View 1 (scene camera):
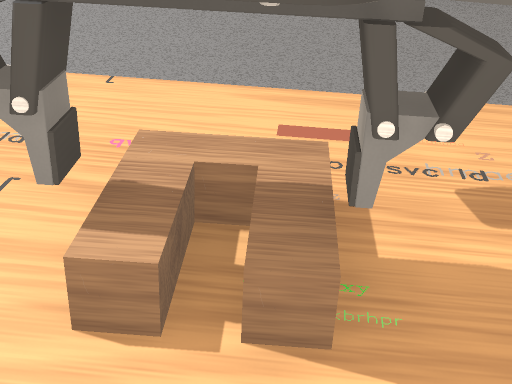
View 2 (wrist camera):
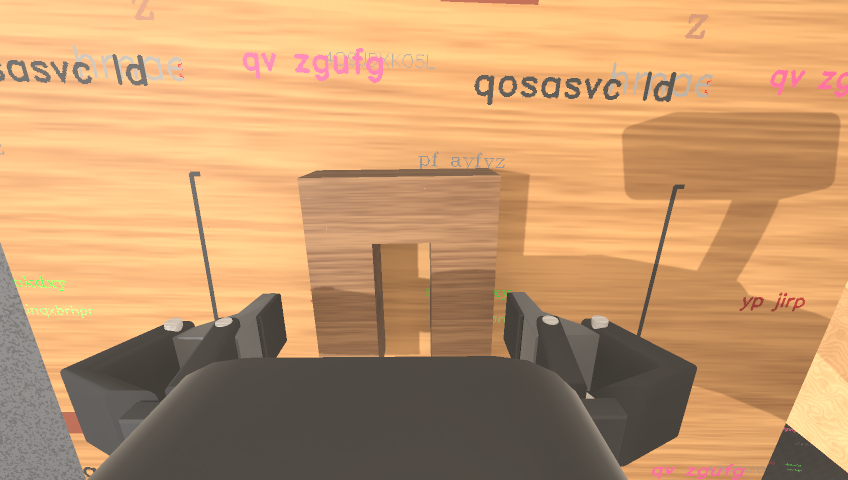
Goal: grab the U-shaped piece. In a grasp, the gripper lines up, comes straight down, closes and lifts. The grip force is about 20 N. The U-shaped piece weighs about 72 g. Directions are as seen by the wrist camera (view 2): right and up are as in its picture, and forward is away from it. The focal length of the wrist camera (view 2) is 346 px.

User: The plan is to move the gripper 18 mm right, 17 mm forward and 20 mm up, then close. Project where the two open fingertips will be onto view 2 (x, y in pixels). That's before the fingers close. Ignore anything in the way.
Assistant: (342, 262) and (537, 262)

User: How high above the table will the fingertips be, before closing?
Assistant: 9 mm

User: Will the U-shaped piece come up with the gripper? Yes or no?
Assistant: No

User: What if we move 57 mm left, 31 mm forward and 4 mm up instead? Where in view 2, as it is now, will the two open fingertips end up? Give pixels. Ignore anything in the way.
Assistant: (188, 294) and (367, 293)

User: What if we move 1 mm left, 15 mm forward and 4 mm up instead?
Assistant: (295, 300) and (494, 299)

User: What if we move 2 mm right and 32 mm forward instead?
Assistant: (314, 301) and (492, 300)
